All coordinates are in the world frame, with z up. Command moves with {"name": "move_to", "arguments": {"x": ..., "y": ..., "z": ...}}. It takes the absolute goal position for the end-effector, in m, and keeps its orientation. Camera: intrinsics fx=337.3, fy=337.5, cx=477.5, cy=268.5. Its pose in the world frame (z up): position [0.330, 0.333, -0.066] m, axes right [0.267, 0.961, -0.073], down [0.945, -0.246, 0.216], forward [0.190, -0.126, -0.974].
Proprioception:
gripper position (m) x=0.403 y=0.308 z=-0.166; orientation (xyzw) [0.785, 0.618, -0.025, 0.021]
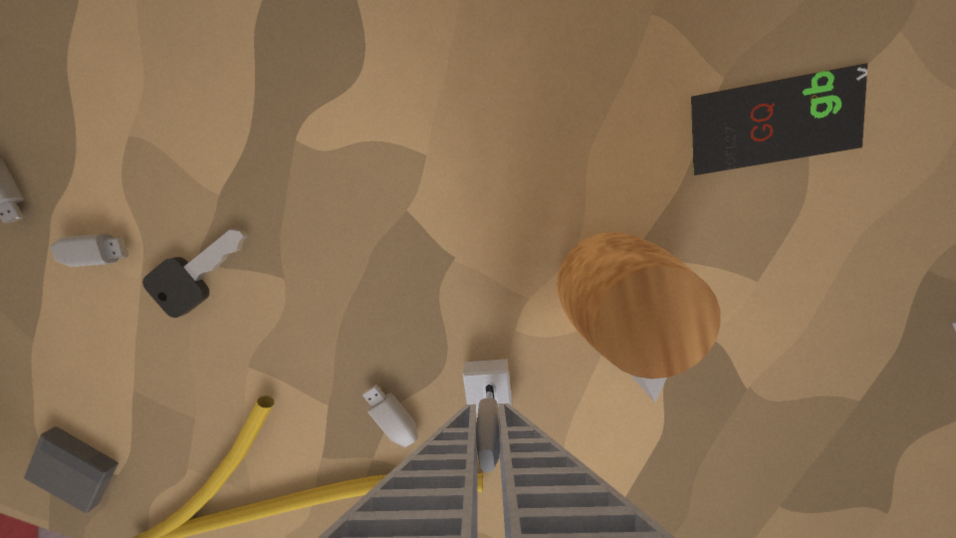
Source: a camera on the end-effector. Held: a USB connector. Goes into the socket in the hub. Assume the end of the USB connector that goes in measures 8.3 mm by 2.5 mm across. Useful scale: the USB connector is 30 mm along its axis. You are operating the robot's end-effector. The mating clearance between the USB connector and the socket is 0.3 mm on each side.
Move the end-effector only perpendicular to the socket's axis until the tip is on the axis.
{"name": "move_to", "arguments": {"x": 0.403, "y": 0.308, "z": -0.166}}

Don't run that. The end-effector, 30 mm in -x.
{"name": "move_to", "arguments": {"x": 0.373, "y": 0.308, "z": -0.166}}
